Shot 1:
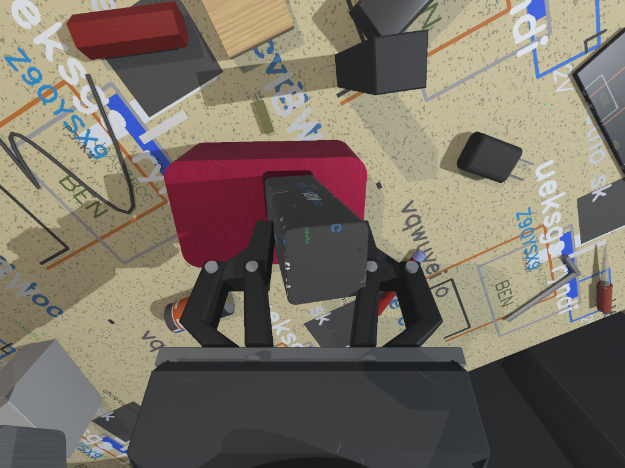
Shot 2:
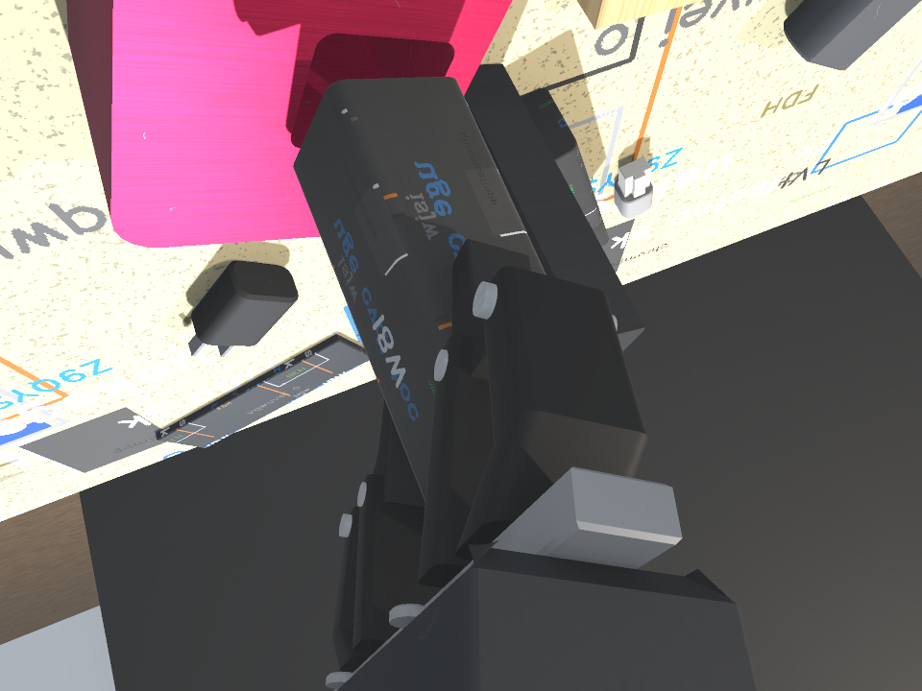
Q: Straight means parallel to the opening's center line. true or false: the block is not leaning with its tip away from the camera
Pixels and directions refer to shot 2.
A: true
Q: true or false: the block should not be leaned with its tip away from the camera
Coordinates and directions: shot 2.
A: false
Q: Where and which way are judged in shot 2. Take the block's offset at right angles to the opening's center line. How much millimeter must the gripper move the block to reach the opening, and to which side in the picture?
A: 1.9 mm to the right
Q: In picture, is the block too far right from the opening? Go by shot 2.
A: No
